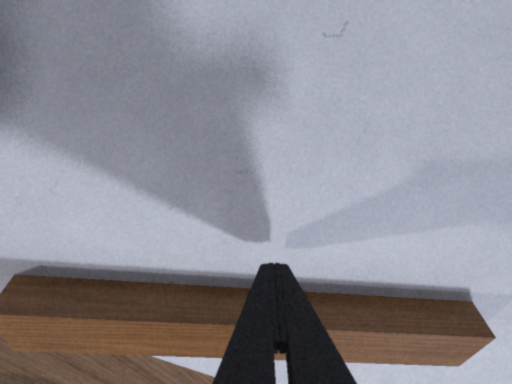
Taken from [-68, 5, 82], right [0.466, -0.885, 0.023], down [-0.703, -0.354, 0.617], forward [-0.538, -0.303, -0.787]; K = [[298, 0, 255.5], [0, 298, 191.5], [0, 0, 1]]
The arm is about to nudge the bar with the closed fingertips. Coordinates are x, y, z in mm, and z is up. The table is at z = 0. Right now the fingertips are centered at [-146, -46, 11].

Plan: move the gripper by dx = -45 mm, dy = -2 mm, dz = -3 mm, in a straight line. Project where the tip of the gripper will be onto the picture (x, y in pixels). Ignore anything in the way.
[229, 319]

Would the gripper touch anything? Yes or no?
Yes
